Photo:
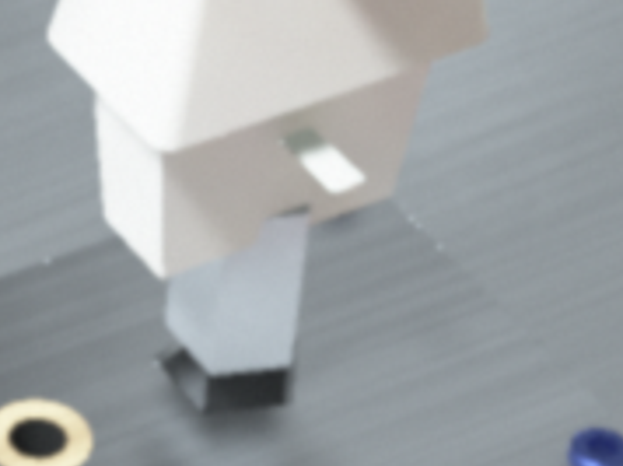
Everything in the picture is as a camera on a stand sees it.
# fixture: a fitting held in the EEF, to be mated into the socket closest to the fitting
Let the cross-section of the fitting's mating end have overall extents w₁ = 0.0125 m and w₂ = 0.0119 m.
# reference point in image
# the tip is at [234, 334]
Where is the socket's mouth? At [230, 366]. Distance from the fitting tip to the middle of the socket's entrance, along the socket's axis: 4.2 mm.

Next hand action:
It's lined up and straight, so push it straight in.
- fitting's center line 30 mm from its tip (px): [261, 85]
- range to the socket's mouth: 30.7 cm
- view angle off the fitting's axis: 48 degrees
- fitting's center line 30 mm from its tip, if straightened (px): [261, 85]
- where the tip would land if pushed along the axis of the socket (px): [231, 366]
